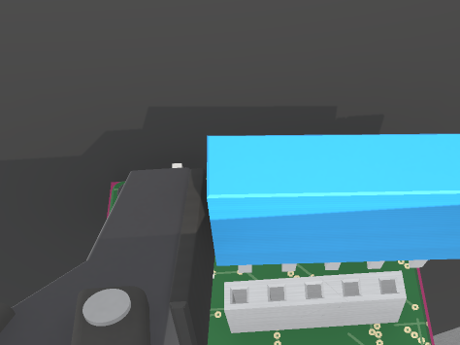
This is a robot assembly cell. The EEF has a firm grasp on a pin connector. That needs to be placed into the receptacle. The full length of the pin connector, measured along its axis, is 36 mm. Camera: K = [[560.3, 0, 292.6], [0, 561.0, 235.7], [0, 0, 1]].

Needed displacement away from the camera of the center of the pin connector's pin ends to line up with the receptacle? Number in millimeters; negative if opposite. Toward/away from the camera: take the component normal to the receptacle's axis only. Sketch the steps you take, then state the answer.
Leading end at [331, 264], receptacle at [314, 290]
Gap along the axis ≈ 16.2 mm
Pushed straight in, it lands at [328, 300]
Its miss has a component of 9.1 px towards the camera
Scale that way ≈ 4.31 px/mm
Offset = 9.1 / 4.31 = 2.1 mm
Final answer: +2.1
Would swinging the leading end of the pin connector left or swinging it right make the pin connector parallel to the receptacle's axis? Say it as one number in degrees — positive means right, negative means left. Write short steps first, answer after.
Leading end at [331, 264]
30 mm back along its center line: [360, 186]
If it were straight, that would be at [339, 163]
The difference has a component of 21.8 px right
At about 7.23 px/mm, that's 21.8 / 7.23 = 3.0 mm
Its back end leans asin(3.0 / 30) = 6° that way, so its leading end points left
Final answer: +6
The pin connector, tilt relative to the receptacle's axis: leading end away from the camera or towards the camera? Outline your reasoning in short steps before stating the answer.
If it were straight, the pin connector would be seen about 28° from end-on
It's seen about 22° from end-on
Its back end leans 28 - 22 = 6° towards the camera, so its leading end points away from the camera
Final answer: Away
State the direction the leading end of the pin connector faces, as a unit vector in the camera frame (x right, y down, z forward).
[-0.07, 0.40, 0.91]
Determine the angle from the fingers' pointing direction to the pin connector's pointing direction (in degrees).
63
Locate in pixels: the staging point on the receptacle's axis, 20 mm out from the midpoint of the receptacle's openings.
[315, 243]
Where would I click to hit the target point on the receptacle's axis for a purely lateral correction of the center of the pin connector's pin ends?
[315, 253]
